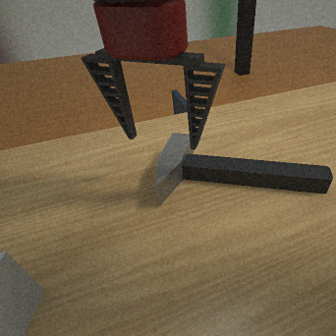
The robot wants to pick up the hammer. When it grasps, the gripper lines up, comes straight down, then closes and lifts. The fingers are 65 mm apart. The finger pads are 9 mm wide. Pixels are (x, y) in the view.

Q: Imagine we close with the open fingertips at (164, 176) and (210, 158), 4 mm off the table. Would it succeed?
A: No
